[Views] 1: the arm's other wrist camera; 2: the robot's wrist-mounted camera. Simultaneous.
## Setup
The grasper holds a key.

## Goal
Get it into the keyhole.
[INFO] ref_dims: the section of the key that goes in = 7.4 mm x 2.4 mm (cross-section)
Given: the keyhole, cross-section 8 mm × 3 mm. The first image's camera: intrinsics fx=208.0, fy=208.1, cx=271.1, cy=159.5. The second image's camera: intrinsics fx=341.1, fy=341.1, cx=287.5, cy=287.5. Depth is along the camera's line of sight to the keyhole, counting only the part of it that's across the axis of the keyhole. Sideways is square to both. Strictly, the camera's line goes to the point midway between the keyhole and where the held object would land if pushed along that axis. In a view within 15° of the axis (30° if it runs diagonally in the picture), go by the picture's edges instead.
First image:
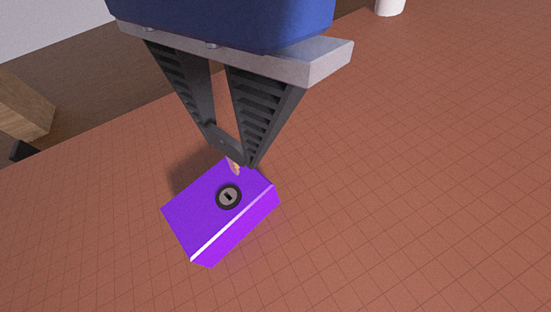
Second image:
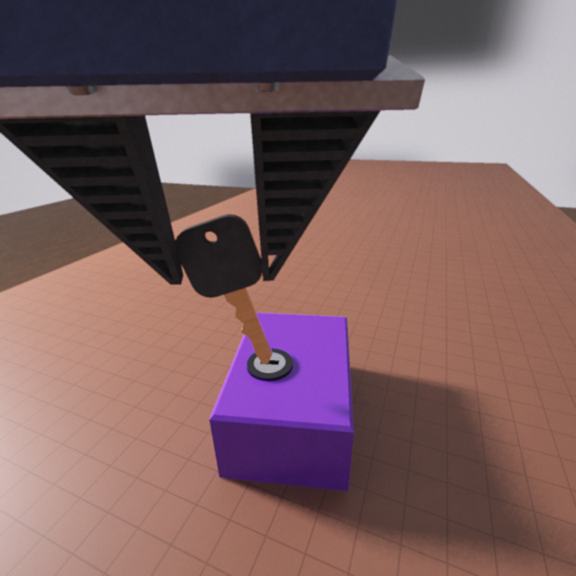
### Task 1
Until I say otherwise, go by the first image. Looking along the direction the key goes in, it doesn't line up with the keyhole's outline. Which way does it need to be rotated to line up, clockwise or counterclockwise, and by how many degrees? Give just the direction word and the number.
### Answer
clockwise 10

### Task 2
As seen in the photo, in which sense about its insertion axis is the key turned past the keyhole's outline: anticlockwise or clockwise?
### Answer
anticlockwise

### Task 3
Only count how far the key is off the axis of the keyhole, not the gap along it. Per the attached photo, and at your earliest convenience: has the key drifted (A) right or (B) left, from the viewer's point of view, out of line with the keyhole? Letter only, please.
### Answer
A

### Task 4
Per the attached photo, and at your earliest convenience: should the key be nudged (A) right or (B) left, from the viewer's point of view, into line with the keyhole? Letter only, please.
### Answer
B

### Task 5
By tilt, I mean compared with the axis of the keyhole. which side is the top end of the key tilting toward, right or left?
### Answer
right

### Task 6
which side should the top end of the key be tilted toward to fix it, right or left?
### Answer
left

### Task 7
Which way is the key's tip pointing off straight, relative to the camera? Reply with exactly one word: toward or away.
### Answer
away

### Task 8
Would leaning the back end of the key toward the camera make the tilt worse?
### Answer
Yes

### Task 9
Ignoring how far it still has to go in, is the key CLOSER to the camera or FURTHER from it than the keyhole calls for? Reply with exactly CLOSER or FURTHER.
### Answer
FURTHER
